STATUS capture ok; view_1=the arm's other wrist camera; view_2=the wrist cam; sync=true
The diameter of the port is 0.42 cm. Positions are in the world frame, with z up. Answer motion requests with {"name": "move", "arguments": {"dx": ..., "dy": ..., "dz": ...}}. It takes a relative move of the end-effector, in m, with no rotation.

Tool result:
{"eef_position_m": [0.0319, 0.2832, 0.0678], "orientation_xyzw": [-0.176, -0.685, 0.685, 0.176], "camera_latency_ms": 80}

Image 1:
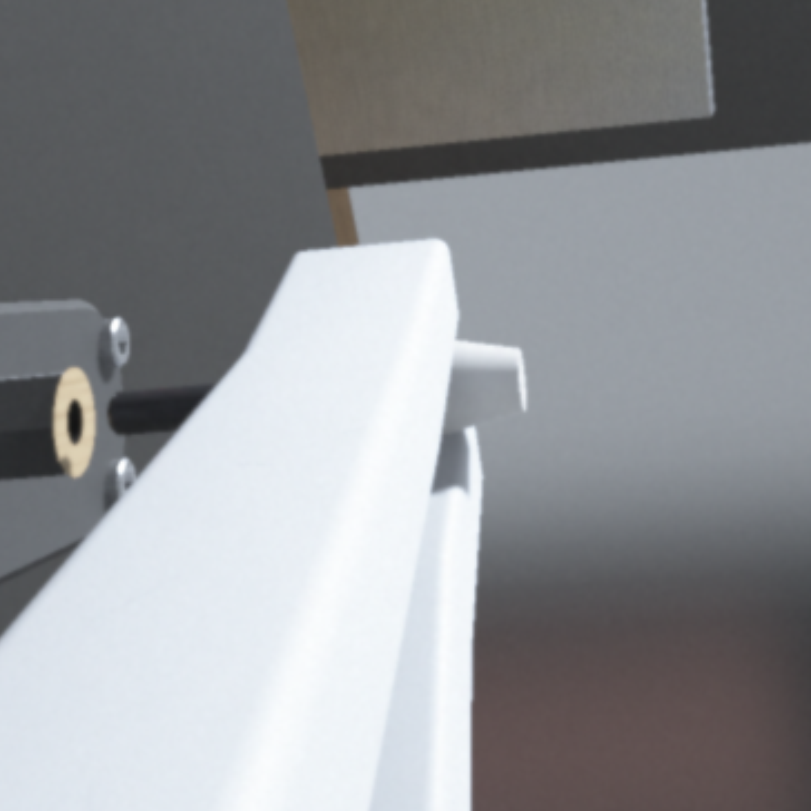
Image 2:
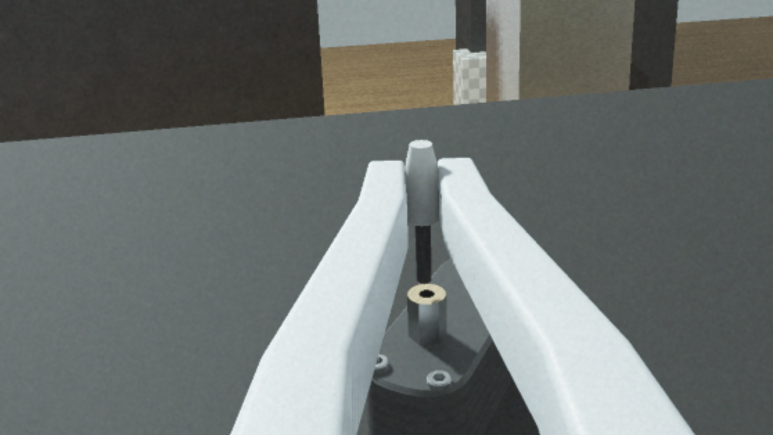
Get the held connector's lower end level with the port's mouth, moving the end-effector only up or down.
{"name": "move", "arguments": {"dx": 0.0000, "dy": 0.0000, "dz": -0.0038}}
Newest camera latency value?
80 ms
